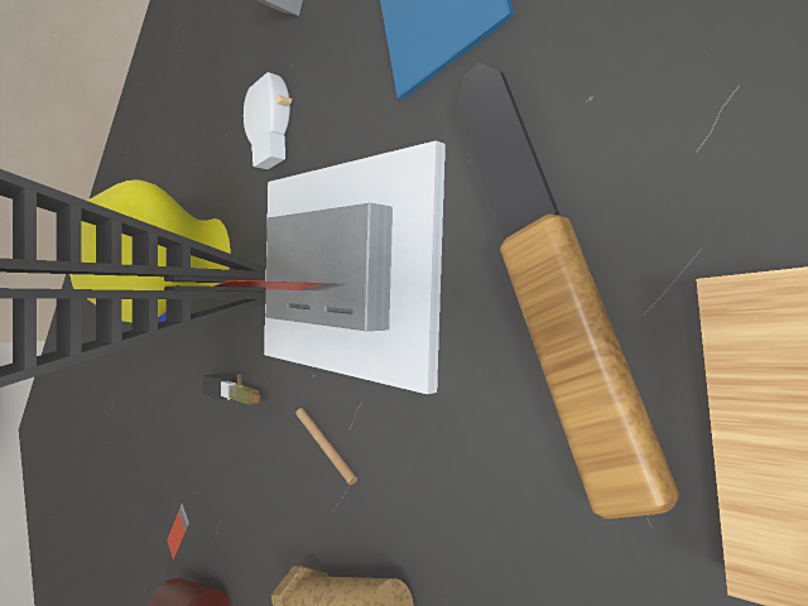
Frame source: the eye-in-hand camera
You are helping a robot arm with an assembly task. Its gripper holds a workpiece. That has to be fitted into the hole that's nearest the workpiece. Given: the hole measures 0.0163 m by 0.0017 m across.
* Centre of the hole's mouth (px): (338, 310)
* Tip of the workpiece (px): (333, 287)
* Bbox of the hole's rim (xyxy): [325, 306, 352, 314]
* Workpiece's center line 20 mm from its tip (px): (285, 286)
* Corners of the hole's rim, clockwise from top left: (325, 306), (352, 309), (352, 314), (325, 311)
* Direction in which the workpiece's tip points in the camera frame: [0.72, 0.00, 0.70]
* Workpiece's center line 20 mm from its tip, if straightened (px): (285, 286)
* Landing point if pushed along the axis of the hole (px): (335, 287)
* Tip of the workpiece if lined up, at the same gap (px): (336, 310)
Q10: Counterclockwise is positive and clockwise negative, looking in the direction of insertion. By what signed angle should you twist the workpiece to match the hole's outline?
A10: -10°
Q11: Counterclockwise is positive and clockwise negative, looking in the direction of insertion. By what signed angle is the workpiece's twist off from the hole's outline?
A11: +10°
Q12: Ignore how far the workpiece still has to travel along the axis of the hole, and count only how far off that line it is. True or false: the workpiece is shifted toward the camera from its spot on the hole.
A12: False
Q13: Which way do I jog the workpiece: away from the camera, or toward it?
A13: toward
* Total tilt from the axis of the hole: 0°
